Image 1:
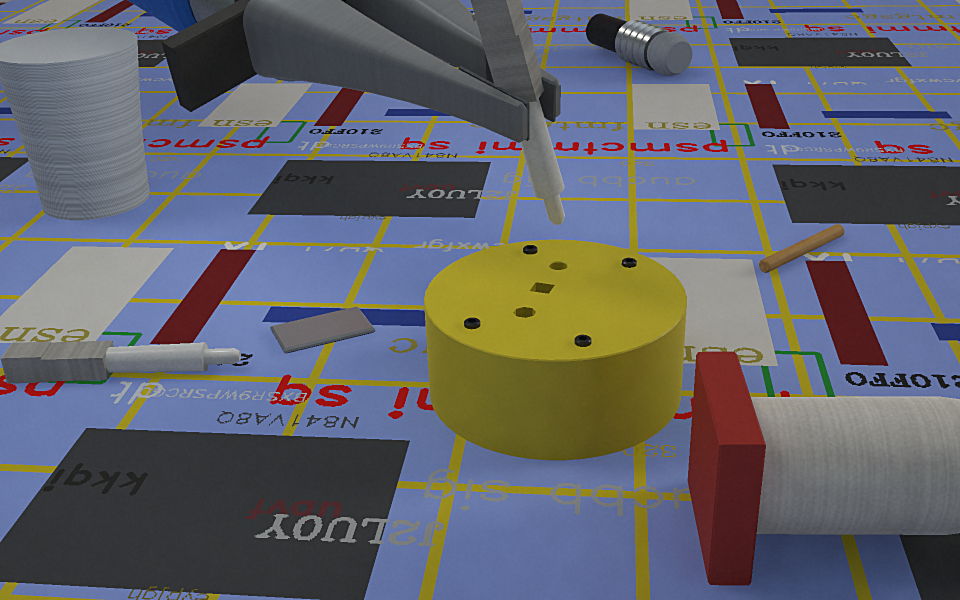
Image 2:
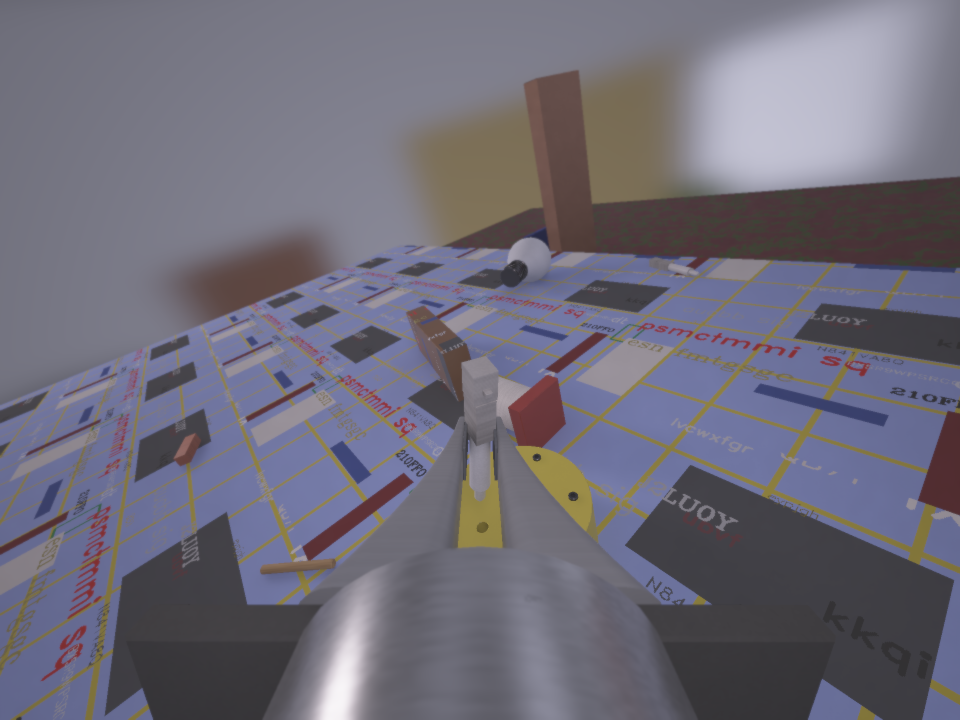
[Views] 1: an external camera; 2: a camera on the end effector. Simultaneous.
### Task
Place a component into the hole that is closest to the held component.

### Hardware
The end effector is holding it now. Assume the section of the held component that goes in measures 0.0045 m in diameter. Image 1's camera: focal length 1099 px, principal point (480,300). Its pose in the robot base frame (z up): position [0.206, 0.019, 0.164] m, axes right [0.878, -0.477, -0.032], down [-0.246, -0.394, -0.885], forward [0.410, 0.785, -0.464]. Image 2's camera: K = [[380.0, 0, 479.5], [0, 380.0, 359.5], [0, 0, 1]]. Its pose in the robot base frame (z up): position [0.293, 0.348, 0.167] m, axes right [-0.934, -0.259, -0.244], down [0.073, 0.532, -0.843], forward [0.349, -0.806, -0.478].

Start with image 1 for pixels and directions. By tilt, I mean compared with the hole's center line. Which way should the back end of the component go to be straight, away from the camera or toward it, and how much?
Away from the camera, 7 degrees.
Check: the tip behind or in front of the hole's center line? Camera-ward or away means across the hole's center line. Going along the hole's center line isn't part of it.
In front
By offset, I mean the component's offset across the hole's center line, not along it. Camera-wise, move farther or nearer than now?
Farther
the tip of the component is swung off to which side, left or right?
right
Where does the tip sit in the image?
(558,221)
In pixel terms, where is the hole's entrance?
(558,265)
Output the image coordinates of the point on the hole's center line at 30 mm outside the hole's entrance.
(558,164)
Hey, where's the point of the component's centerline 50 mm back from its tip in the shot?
(510,52)
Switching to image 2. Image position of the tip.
(479,498)
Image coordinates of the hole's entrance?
(482,527)
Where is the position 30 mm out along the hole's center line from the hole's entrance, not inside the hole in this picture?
(463,478)
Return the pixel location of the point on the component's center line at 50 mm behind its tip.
(479,407)
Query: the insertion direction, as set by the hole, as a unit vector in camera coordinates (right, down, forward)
[0.24, 0.84, 0.48]
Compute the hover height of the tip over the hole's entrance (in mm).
15 mm
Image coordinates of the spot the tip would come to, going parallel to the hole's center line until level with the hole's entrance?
(488,521)
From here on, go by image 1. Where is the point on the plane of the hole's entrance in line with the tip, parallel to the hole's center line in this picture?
(558,271)
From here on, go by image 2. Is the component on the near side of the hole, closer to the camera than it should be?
No
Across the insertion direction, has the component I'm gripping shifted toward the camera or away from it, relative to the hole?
It has shifted away from the camera.
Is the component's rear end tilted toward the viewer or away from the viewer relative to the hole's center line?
Toward
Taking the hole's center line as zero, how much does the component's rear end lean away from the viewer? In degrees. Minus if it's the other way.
-10
